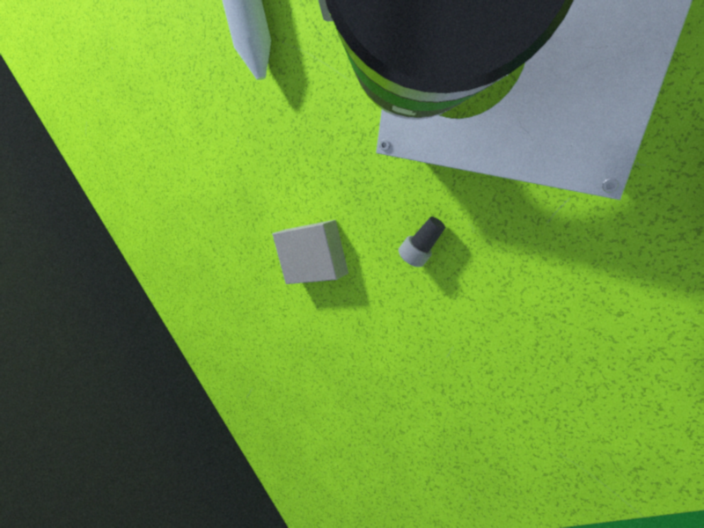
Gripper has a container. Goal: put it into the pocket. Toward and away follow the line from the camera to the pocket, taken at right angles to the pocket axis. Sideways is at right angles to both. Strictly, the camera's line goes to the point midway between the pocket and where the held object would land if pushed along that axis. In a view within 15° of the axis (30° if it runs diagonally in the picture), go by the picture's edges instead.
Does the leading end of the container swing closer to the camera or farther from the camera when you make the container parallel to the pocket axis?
Closer

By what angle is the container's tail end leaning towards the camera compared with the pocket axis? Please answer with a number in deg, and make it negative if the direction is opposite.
24

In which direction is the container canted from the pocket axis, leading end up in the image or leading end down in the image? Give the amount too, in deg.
Down, 13 deg

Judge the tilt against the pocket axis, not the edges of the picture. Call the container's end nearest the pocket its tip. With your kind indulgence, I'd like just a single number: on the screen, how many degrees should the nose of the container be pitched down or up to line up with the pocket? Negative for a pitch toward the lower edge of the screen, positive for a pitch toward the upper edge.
+13°

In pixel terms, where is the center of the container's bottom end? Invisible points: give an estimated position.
[417, 50]

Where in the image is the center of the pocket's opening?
[462, 52]

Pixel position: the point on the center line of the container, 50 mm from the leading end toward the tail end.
[431, 9]

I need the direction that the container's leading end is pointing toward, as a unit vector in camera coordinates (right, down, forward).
[0.08, -0.27, 0.96]

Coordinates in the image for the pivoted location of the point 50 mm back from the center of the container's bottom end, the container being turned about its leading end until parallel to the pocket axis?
[349, 25]

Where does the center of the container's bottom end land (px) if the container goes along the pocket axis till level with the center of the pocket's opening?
[459, 65]
